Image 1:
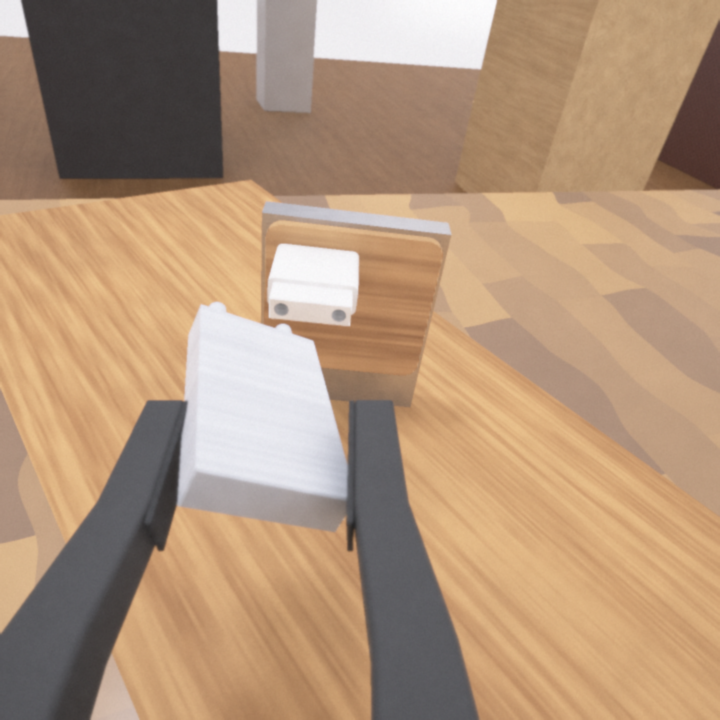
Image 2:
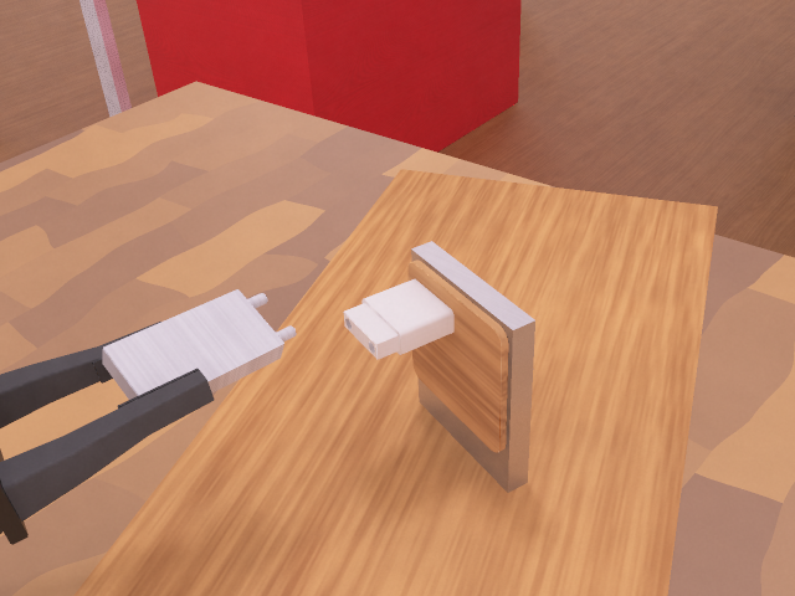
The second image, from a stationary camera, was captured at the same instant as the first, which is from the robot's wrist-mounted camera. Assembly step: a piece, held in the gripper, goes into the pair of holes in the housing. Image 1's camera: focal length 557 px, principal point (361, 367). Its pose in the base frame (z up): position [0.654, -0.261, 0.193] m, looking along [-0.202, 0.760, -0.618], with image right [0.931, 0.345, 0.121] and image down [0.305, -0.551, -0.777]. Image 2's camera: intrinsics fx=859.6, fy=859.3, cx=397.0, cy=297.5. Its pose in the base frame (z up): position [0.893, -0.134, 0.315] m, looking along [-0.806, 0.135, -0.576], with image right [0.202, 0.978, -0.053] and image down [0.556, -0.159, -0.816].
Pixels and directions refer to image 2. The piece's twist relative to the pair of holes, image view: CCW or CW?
CW
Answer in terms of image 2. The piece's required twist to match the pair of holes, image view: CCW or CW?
CCW
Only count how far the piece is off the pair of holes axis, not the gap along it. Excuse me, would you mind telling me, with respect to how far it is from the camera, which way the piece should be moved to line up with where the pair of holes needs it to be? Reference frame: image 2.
Nearer the camera
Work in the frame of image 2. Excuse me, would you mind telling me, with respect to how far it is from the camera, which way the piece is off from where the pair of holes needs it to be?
Too far from the camera
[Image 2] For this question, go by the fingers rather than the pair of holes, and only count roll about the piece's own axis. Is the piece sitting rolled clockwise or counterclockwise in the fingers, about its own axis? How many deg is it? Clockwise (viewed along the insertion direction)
Clockwise, 28°
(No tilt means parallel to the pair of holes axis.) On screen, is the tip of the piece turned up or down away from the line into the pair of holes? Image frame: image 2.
up
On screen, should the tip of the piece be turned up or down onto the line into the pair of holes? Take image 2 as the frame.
down
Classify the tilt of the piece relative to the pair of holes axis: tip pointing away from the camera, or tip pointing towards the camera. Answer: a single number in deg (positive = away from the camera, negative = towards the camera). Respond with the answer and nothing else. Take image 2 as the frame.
13
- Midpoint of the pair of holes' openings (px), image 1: (310, 312)
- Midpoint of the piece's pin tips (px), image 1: (250, 319)
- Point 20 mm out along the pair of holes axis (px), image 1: (305, 344)
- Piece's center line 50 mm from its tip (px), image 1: (262, 425)
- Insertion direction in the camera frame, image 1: [0.01, -0.62, 0.78]
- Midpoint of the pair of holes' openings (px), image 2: (359, 335)
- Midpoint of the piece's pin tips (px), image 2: (279, 314)
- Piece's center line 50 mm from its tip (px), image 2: (179, 360)
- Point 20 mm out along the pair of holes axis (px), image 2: (320, 351)
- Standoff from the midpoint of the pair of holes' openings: 29.9 mm
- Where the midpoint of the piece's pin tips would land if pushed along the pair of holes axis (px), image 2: (339, 291)
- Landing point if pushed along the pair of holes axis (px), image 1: (264, 272)
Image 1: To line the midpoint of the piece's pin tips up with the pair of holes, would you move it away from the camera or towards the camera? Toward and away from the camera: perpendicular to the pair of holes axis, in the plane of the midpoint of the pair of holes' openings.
Away
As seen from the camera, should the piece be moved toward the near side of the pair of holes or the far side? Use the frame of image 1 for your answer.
far
